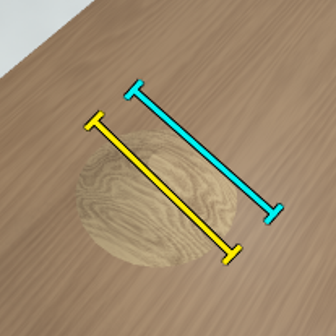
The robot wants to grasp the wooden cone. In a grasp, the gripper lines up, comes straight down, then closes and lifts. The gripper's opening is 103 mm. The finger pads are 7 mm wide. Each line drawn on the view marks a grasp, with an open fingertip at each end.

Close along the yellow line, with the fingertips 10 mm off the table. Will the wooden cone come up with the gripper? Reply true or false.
false
